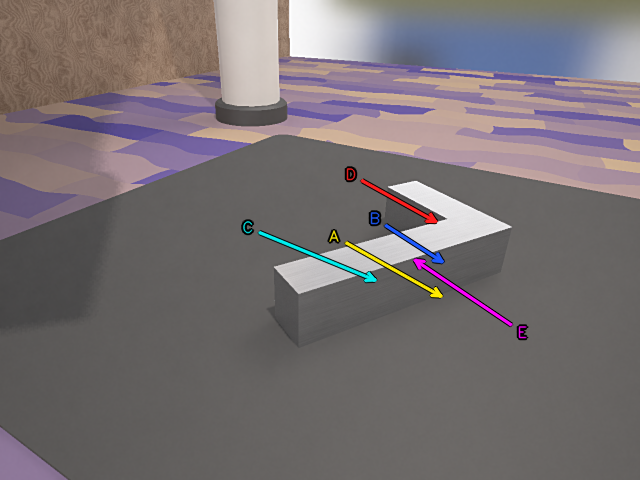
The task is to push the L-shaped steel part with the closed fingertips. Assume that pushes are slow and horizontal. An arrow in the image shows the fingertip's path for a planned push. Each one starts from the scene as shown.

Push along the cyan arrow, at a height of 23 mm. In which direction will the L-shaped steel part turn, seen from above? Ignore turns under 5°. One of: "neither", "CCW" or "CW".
CCW

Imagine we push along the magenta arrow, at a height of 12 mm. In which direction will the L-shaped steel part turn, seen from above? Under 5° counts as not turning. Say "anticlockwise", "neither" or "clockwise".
neither
